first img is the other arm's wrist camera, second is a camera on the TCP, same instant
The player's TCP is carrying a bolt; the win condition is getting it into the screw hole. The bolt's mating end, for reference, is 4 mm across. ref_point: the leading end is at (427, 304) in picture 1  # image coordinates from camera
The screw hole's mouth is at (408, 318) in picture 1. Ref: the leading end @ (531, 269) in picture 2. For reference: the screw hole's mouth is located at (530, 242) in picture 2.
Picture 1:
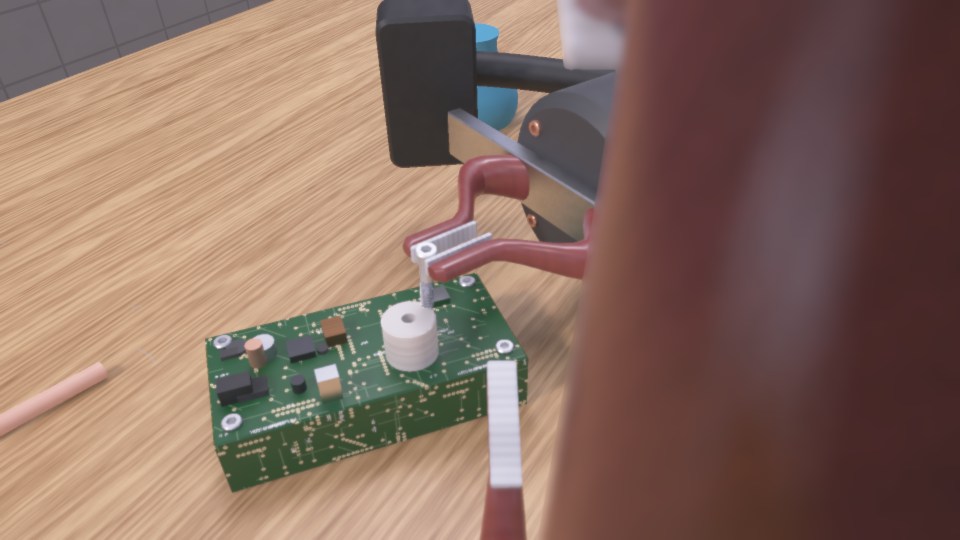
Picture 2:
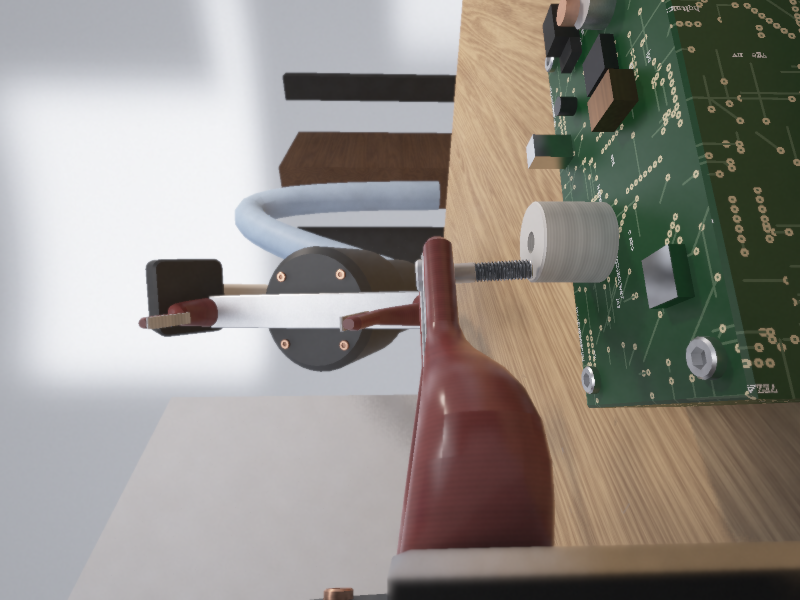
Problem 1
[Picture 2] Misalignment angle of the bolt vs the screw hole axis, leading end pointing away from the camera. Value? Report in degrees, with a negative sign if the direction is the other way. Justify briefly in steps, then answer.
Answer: If it were straight, the bolt would be seen about 72° from end-on
It's seen about 78° from end-on
Its rear end leans 78 - 72 = 6° away from the camera, so its leading end points toward the camera
So: -6
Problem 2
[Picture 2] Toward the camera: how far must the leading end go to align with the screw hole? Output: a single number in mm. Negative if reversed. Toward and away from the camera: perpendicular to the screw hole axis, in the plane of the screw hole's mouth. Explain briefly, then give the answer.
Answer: Picture 2: leading end at (531, 269), screw hole at (530, 242)
Picture 1: leading end at (427, 304), screw hole at (408, 318)
Let g be the gap along the axis, d the offset away from picture 2's camera, and s the offset downward in picture 2
s ≈ 5.2 mm
In picture 2 it looks -0.2 mm out along the axis: 0.95 g + 0.3 d - 0.01 s = -0.2
In picture 1 it looks 3.5 mm out along the axis: 0.75 g - 0.65 d - 0.11 s = 3.5
Solving: g = 1.3 mm, d = -4.7 mm
So: -4.7
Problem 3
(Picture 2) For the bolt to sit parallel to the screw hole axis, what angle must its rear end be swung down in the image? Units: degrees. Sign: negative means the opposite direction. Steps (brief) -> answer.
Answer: Leading end at (531, 269)
20 mm back along its center line: (426, 275)
If it were straight, that would be at (426, 269)
The difference has a component of 6.5 px down in the image
At about 5.22 px/mm, that's 6.5 / 5.22 = 1.2 mm
Its rear end leans asin(1.2 / 20) = 3° that way, so its leading end points up in the image
So: -3
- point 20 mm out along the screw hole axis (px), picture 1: (402, 263)
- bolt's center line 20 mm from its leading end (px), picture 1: (426, 254)
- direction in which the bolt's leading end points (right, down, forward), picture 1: [-0.04, 0.73, 0.69]
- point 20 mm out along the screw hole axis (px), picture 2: (431, 242)
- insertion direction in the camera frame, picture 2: [1.00, 0.00, 0.04]
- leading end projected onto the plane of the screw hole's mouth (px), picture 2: (537, 269)
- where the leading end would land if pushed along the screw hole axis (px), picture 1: (427, 307)
